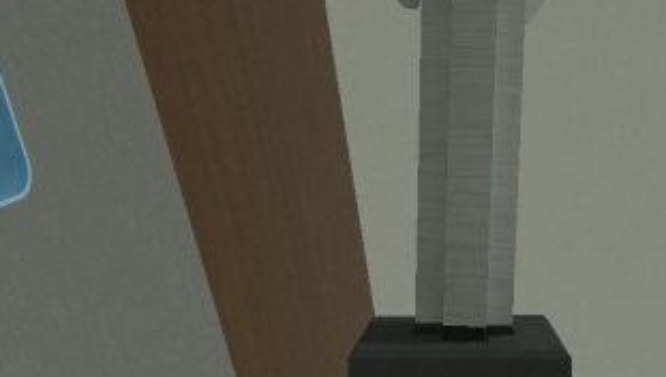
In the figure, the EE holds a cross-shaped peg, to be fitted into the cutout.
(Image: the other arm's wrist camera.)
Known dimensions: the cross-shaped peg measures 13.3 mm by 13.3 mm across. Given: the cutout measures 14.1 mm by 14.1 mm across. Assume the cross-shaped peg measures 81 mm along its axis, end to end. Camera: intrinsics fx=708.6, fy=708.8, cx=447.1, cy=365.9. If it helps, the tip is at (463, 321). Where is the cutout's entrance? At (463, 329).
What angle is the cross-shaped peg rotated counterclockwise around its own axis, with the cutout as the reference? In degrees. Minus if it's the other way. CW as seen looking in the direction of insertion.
1.3
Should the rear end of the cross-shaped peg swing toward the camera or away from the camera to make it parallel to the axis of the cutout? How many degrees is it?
Toward, 6.7 degrees
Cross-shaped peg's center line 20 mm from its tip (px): (467, 174)
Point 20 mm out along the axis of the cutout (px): (463, 185)
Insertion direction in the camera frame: [0.01, 0.96, 0.26]
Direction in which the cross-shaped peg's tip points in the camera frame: [-0.03, 0.99, 0.15]
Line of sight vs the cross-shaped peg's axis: 85.1 degrees
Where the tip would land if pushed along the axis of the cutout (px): (463, 332)
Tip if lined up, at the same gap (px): (463, 318)
